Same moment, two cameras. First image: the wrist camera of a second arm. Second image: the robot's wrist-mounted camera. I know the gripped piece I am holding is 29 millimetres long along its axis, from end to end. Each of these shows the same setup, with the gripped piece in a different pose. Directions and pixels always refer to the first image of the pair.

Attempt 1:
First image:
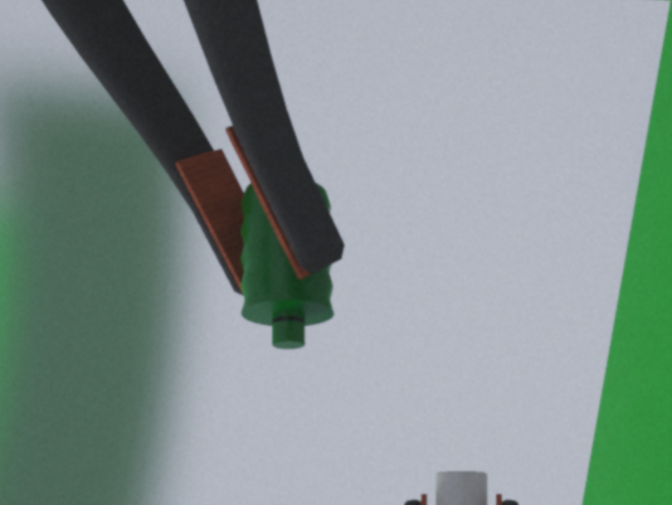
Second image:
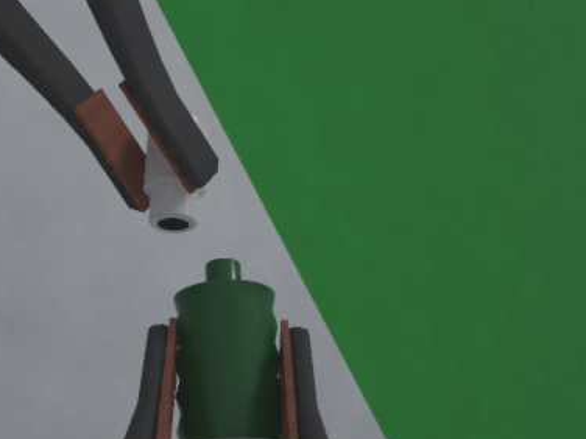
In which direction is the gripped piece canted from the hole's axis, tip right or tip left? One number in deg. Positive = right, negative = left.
+3.7
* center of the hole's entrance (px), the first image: [461, 472]
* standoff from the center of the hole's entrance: 21.3 mm

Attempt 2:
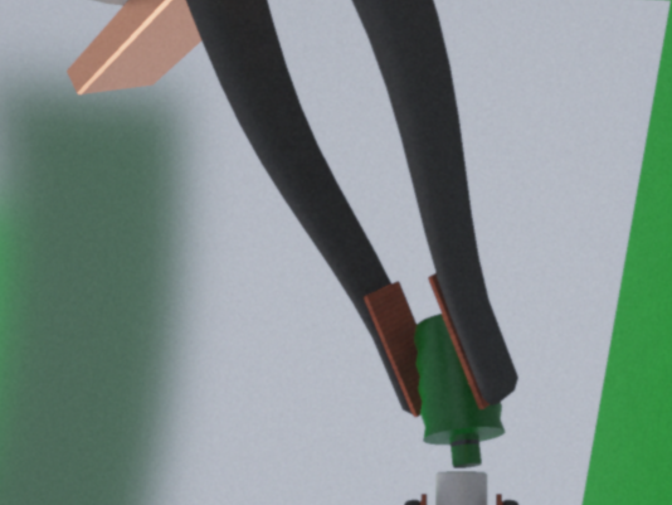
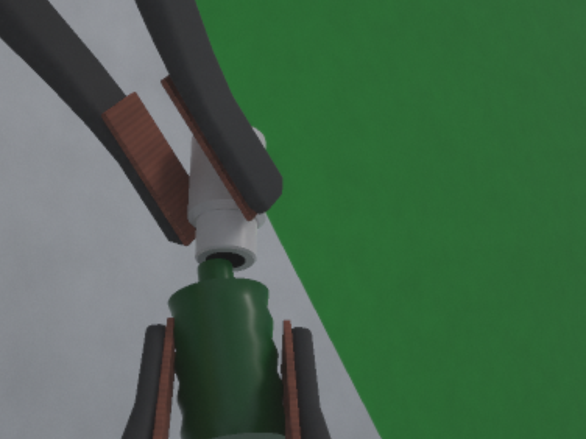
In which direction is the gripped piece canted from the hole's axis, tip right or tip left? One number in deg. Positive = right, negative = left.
+6.0
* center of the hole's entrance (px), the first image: [461, 472]
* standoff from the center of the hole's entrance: 1.1 mm

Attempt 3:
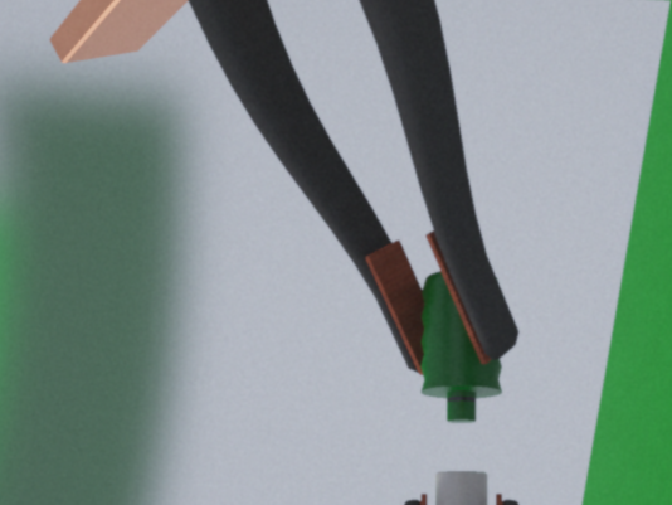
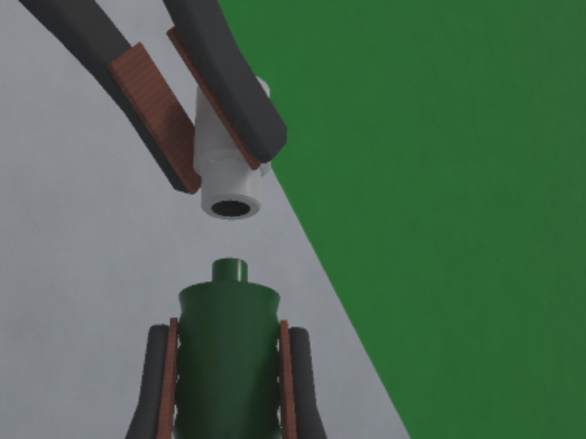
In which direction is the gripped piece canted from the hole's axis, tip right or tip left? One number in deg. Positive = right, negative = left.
0.0
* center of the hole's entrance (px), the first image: [461, 472]
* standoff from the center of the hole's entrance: 9.8 mm
